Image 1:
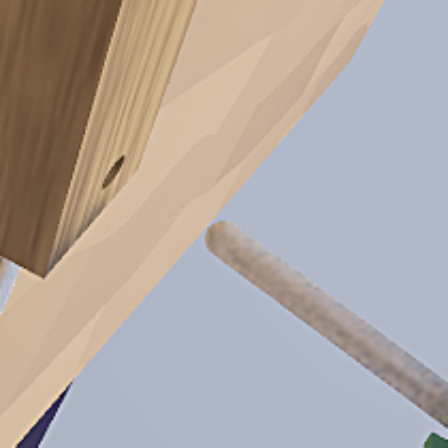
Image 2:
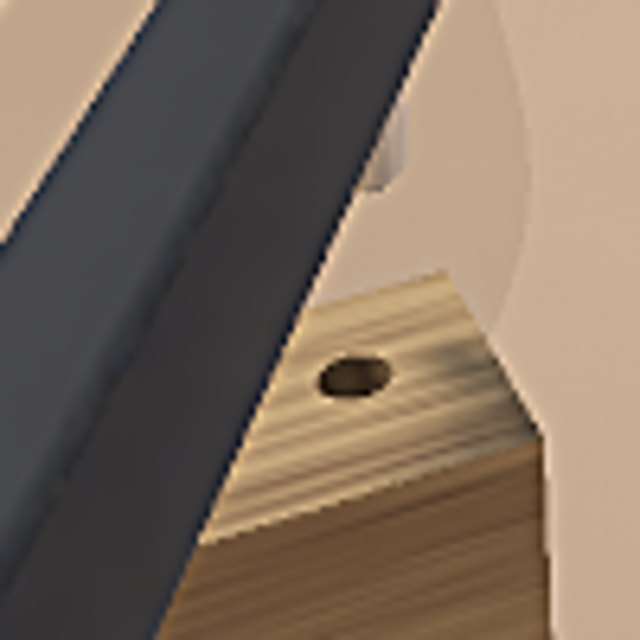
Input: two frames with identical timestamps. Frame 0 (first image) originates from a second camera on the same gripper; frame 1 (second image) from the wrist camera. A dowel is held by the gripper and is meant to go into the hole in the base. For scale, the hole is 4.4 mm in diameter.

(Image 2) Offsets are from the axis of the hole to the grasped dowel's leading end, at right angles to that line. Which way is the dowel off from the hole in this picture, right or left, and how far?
Right, 1.6 mm
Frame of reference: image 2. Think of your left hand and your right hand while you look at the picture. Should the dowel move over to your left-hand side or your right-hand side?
It should move over to the left-hand side.
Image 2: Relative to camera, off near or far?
Far
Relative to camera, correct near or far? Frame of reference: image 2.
Near
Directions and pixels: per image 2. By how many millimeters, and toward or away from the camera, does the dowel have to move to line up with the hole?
1.6 mm toward the camera.
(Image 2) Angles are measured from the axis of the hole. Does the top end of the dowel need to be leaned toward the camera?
No
